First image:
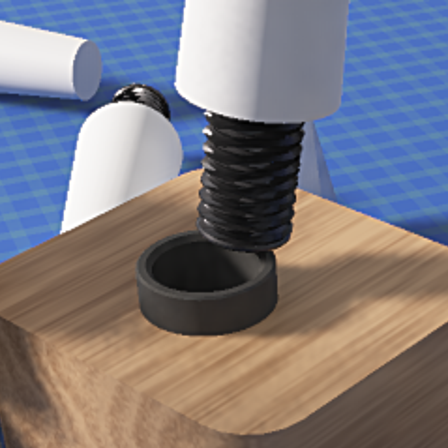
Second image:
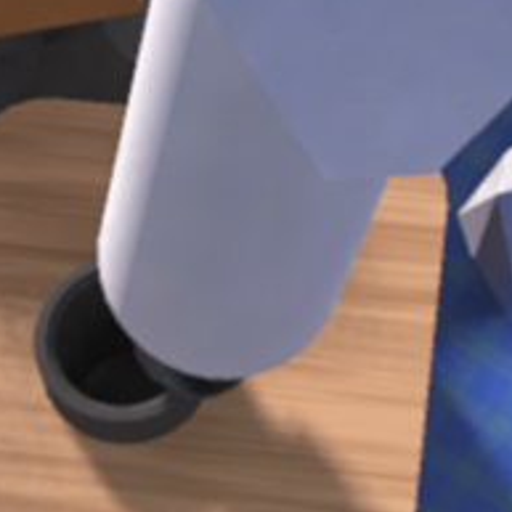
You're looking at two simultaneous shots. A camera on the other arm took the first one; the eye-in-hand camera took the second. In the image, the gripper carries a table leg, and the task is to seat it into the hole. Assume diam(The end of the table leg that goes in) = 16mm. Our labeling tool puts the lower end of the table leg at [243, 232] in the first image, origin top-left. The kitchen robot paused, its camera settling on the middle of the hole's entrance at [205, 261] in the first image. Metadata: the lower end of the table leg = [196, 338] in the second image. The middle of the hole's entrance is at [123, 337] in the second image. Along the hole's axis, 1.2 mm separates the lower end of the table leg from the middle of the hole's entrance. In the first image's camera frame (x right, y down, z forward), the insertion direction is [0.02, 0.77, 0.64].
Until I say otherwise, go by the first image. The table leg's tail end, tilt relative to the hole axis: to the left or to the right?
Right
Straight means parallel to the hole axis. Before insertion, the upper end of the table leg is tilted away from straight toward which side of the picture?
Right
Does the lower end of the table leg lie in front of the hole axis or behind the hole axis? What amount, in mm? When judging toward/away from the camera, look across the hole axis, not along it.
6.5 mm behind
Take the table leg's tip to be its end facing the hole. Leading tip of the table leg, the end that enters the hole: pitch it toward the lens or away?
Away
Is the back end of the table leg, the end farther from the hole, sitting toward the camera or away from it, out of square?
Away from it
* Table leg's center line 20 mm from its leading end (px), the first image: [256, 113]
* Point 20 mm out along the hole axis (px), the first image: [196, 143]
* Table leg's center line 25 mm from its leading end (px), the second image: [224, 252]
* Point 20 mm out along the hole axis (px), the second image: [109, 255]
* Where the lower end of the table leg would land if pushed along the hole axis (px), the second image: [196, 343]
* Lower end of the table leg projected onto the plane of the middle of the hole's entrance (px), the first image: [244, 239]
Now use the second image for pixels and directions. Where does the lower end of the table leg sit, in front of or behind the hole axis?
In front
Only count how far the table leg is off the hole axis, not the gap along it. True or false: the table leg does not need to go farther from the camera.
False
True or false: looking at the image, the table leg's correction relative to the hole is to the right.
False
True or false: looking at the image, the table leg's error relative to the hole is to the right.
True
